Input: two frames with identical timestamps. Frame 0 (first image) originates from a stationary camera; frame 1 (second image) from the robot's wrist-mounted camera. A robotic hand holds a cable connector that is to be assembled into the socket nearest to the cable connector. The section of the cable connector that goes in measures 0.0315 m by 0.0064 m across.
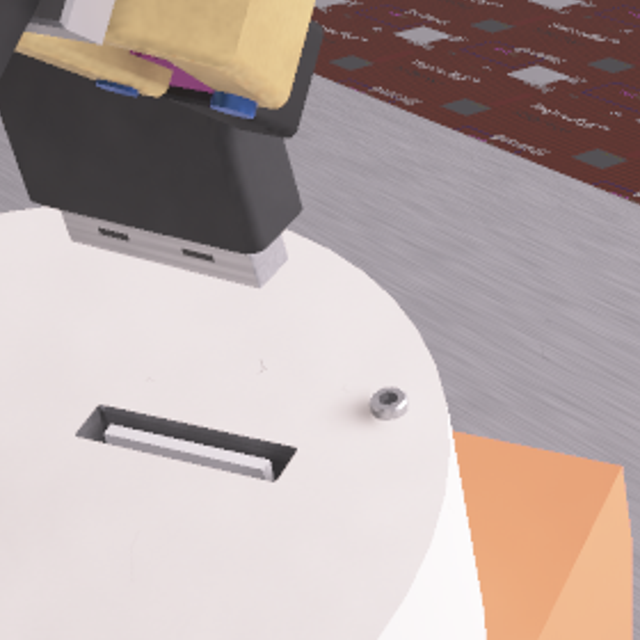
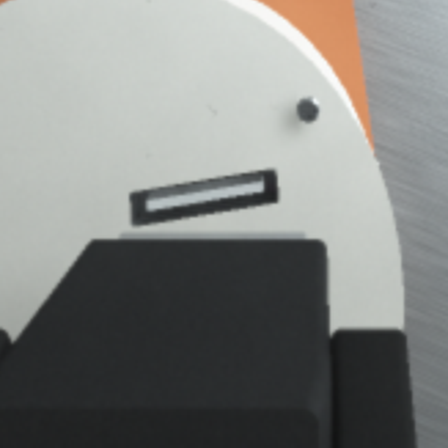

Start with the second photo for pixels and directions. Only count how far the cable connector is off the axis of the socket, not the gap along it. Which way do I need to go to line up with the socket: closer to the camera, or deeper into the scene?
Deeper into the scene.
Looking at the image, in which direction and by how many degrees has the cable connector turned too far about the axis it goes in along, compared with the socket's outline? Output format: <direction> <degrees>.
clockwise 8
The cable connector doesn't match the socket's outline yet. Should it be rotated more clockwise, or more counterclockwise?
It should be rotated more counterclockwise.
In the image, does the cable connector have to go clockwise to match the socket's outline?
No.
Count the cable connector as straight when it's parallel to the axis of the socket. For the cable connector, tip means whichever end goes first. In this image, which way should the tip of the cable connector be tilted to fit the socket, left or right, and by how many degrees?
Left, 2 degrees
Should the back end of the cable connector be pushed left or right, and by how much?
Right, 2°
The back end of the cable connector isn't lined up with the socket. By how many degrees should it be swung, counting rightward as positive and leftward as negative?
+2°
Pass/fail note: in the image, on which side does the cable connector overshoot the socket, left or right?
Right
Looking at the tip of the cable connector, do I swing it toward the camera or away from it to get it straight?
Away
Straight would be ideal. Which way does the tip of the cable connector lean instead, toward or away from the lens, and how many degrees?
Toward the lens, 2°
